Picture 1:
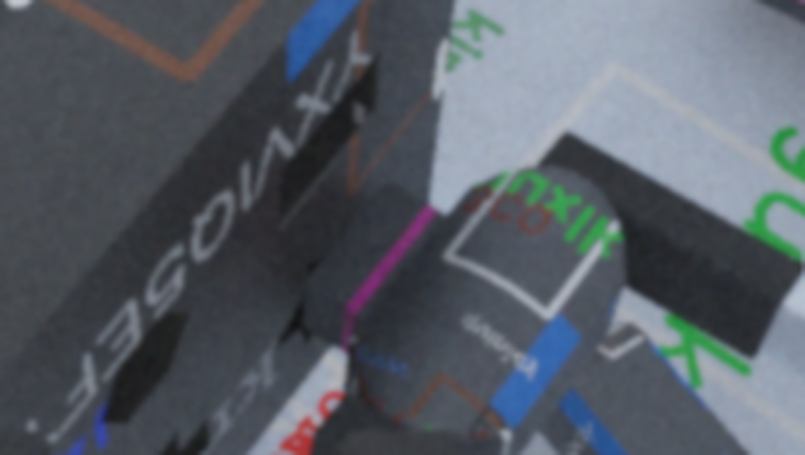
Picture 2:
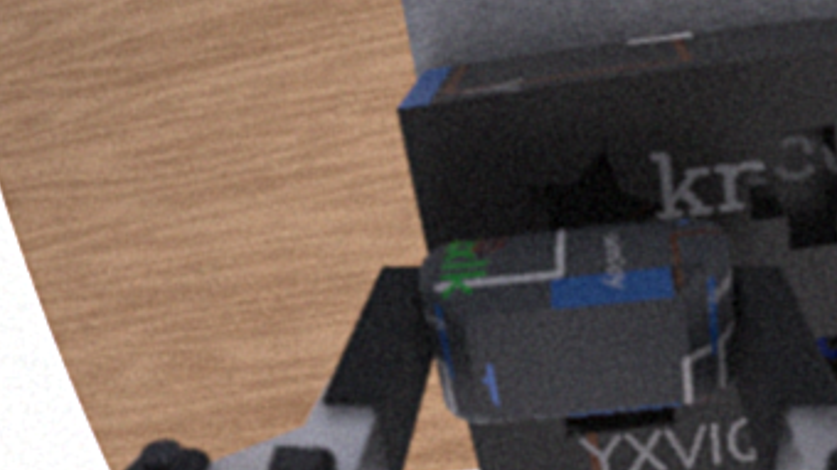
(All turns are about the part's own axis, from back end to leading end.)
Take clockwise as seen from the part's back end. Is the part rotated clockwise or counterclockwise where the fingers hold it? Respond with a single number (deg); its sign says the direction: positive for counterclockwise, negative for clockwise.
6
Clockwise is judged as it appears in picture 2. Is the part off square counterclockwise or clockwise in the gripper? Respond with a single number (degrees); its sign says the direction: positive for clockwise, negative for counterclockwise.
-6
